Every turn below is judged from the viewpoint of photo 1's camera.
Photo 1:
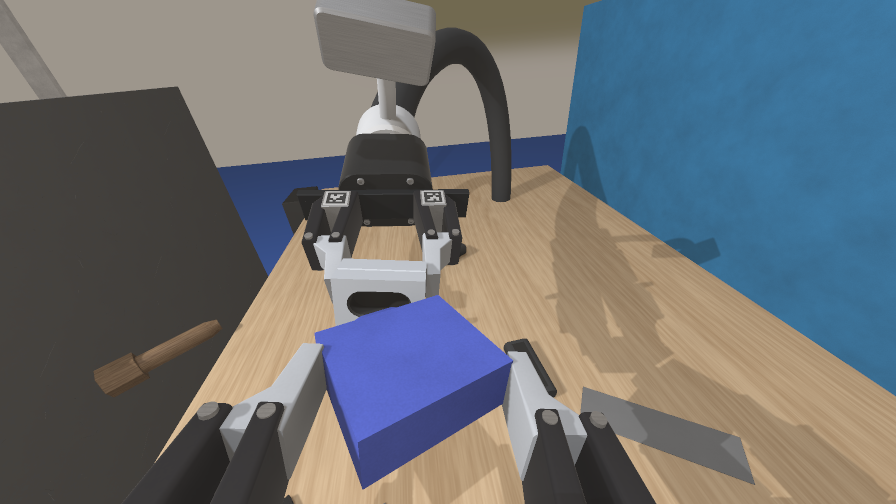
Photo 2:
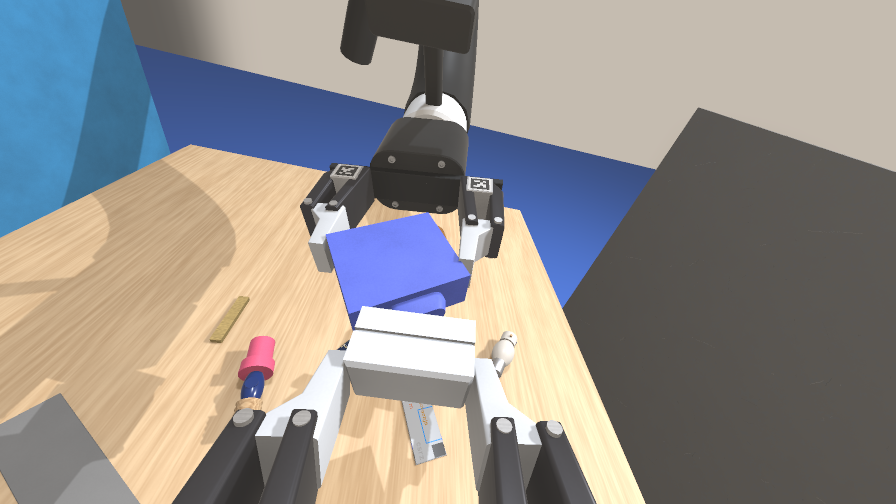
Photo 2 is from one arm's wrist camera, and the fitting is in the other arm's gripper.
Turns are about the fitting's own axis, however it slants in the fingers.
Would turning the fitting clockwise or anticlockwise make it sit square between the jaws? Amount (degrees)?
Clockwise, 2.8°

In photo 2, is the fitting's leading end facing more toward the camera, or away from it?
Toward
